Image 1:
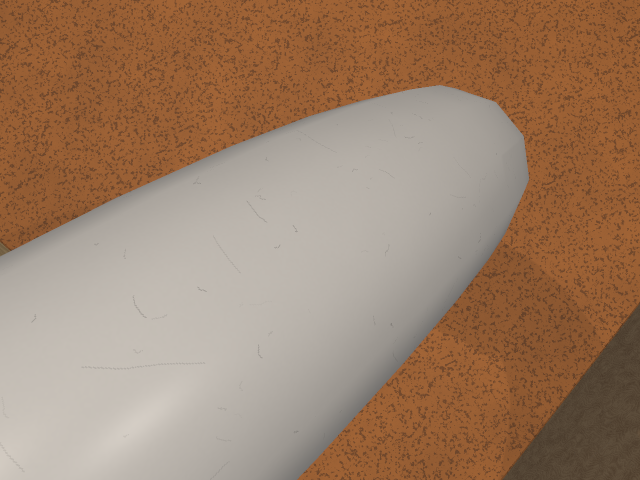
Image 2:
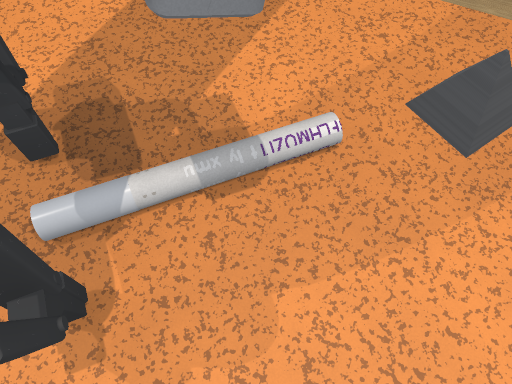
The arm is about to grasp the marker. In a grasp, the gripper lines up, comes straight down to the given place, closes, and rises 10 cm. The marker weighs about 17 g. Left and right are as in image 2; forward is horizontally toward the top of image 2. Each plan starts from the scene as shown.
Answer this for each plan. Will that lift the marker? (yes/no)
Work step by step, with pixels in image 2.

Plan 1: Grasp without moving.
Open fingertips: (45, 158) and (68, 292)
Their height above the table: 5 mm
Way in: clear.
The fingers overlap it by 11 mm from their tips.
Width at the pads: 15 mm
Once gripped, the pads press on it head-on.
Weight: about 17 g
Center of mass: (197, 171), 66 mm horizontally from the middle of where it's gripped
The pads can hold that.
Answer: yes

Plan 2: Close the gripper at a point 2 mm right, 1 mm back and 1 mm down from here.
Open fingertips: (50, 159) and (74, 294)
Their height above the table: 4 mm
Way in: clear.
The fingers overlap it by 12 mm from their tips.
Width at the pads: 15 mm
Once gripped, the pads press on it head-on.
Weight: about 17 g
Center of mass: (197, 171), 63 mm horizontally from the middle of where it's gripped
The pads can hold that.
Answer: yes

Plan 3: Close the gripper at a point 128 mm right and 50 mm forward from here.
Open fingertips: (307, 82) and (373, 184)
Their height above the table: 5 mm
Way in: clear.
The fingers overlap it by 11 mm from their tips.
Width at the pads: 15 mm
Once gripped, the pads press on it head-on.
Weight: about 17 g
Center of mass: (197, 171), 70 mm horizontally from the middle of where it's gripped
The pads can hold that.
Answer: yes
